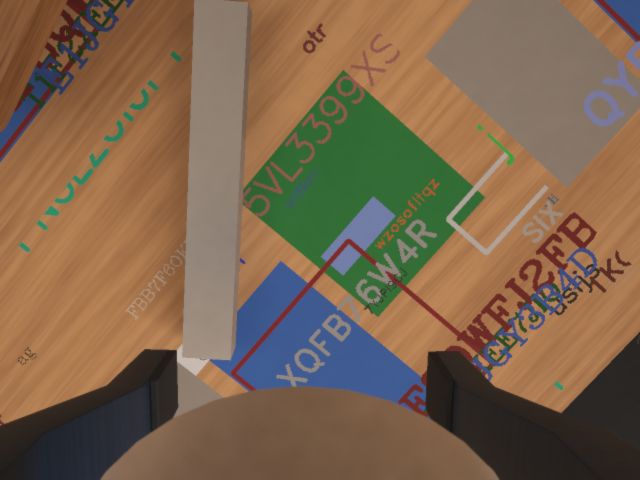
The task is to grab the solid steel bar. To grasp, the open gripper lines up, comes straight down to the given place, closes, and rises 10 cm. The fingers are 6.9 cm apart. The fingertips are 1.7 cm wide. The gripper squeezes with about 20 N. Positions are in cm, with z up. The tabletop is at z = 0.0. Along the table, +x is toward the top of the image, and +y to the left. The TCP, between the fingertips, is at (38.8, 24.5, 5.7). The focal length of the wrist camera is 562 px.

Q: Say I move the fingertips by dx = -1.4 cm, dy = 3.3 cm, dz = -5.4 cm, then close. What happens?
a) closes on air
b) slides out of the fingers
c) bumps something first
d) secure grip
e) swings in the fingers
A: d

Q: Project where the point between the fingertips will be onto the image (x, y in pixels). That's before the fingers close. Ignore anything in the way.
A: (215, 357)

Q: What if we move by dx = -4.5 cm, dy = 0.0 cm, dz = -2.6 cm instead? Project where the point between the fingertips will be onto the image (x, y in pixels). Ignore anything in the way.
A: (303, 476)

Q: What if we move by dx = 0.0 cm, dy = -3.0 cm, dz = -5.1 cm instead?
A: (385, 322)

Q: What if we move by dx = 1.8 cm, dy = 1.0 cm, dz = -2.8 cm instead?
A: (271, 291)
